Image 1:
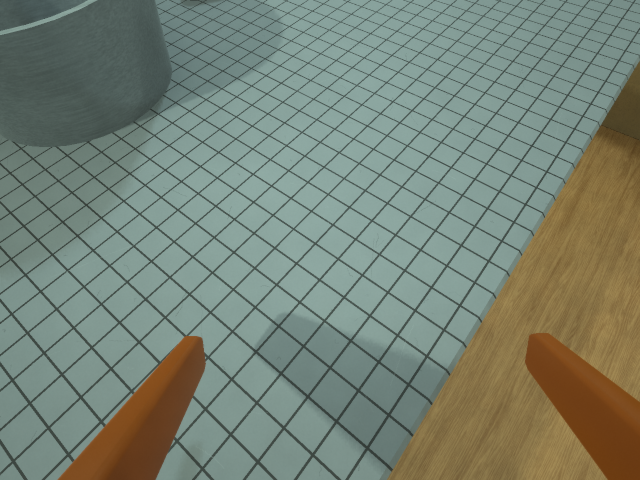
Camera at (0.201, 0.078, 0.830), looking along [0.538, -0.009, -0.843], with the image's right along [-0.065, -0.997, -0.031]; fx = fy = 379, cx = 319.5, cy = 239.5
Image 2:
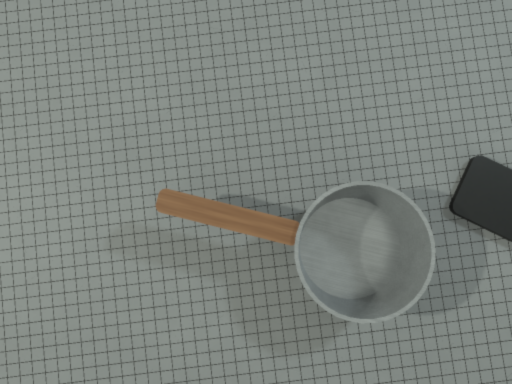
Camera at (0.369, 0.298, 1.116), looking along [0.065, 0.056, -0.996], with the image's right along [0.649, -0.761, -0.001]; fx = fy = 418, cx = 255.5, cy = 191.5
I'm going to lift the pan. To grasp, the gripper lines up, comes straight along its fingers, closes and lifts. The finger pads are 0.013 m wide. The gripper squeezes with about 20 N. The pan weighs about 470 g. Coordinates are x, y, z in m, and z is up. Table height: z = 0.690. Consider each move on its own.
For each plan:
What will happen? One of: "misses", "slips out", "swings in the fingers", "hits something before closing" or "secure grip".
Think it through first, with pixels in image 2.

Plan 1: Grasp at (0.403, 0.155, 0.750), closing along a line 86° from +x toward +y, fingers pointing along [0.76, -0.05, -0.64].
Open fingertips: (365, 264) and (452, 348)
Their height above the table: 0.060 m
Way in: clear.
The fingers overlap it by 0.011 m from their tips.
Width at the pads: 0.006 m
Once gripped, the pads press on it about 5° from head-on.
Weight: about 470 g
Center of mass: (345, 246)
That's more twist than the pads can resist.
Answer: swings in the fingers

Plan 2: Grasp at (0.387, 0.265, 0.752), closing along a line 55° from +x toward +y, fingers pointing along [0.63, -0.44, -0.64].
Open fingertips: (283, 181) and (314, 294)
Their height above the table: 0.062 m
Way in: a finger hits the pan at (311, 295).
Answer: hits something before closing
